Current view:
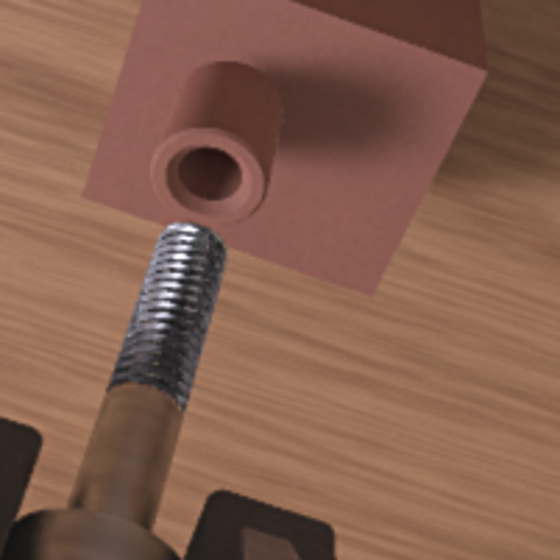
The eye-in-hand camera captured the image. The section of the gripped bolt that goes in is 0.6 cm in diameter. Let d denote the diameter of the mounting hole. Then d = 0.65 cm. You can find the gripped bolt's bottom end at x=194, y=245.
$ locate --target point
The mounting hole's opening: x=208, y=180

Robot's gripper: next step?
Tilt the gripped bolt's rear end 10° toward the viewer, pivoting on its tip. Shift the gripped bolt 7 mm away from the viewer. Then push it straight in.
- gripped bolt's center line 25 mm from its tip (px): x=102, y=542
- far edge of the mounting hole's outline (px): x=201, y=205
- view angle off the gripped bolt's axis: 50°
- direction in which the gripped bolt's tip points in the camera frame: [0.16, -0.60, 0.78]
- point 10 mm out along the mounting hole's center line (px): x=189, y=245
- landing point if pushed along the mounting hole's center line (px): x=227, y=128
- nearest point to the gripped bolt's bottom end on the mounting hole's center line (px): x=172, y=301
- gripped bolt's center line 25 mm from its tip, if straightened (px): x=118, y=507
